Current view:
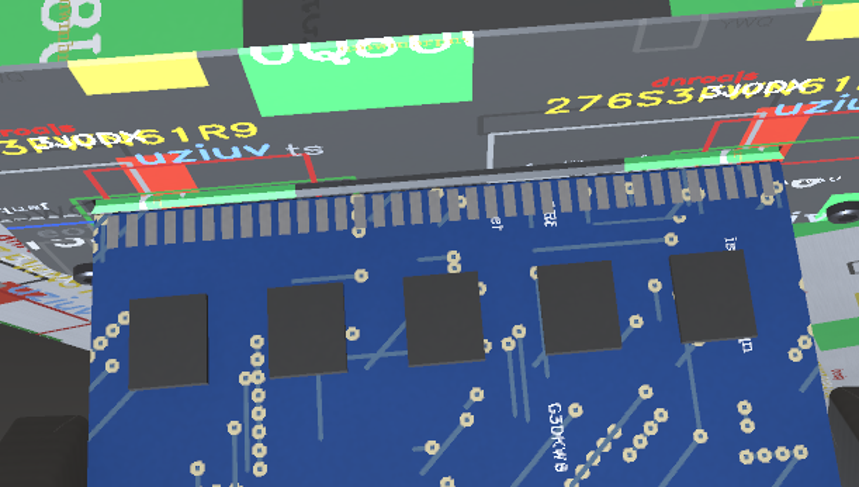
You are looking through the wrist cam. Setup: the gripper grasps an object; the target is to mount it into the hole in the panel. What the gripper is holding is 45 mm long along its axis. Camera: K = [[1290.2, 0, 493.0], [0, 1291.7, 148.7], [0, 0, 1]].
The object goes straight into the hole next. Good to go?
Yes. It's lined up and straight, so slide it straight in.
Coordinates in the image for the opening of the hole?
(442, 179)
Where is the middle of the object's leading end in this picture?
(442, 188)
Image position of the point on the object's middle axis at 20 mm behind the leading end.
(456, 372)
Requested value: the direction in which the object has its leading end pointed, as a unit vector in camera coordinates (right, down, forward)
[-0.09, -0.92, 0.37]
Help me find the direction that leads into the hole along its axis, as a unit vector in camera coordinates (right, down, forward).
[-0.09, -0.92, 0.37]
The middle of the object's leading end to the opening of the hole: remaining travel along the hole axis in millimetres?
1.2 mm
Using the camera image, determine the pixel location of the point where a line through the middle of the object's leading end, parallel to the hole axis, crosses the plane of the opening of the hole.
(441, 179)
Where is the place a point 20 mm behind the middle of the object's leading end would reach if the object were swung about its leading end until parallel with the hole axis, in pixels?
(457, 372)
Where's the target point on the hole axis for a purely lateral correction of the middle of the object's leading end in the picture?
(443, 189)
